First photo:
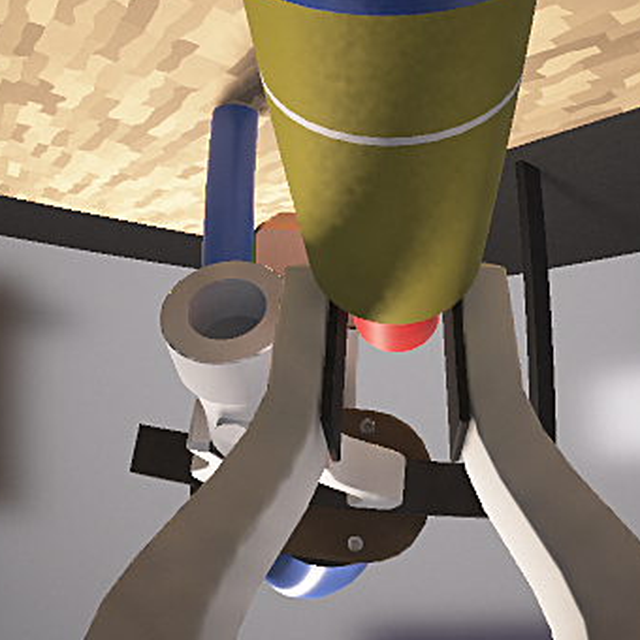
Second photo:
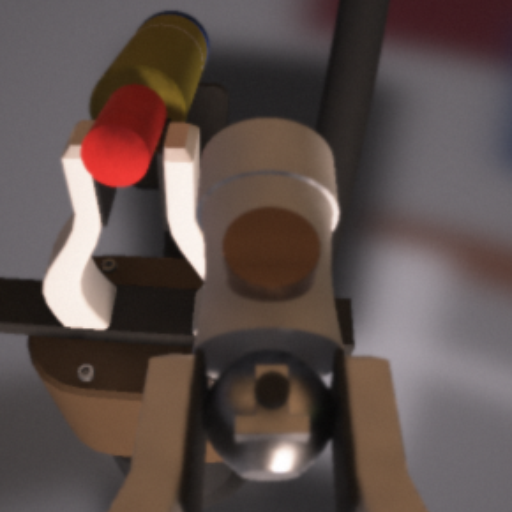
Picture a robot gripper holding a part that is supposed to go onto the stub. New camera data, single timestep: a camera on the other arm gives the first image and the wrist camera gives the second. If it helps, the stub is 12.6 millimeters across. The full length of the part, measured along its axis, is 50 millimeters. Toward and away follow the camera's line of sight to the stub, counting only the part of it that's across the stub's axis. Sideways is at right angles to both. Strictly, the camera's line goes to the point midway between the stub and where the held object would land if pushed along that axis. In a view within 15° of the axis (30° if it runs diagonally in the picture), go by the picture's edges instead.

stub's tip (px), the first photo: [396, 311]
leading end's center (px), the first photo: [226, 307]
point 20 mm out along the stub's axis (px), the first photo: [397, 358]
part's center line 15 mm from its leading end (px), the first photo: [241, 364]
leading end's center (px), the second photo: [266, 165]
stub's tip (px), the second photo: [114, 156]
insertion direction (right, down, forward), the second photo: [-0.01, -0.70, 0.72]
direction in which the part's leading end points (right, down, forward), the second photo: [-0.02, -0.88, 0.48]
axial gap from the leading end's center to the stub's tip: 3 mm
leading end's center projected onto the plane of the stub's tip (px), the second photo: [267, 155]
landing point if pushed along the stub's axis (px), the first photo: [220, 298]
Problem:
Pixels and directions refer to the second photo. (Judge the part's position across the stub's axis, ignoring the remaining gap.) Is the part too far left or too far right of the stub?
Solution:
right
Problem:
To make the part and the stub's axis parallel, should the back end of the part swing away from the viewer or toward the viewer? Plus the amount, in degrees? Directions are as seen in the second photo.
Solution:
16° toward
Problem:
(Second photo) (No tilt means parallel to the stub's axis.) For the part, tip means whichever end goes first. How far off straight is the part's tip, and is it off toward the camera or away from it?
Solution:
16°, toward the camera
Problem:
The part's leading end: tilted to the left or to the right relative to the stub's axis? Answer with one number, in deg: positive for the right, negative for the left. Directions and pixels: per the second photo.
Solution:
-6
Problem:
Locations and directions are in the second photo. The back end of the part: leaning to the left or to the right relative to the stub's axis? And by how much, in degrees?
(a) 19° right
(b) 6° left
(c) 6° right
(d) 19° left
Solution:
c
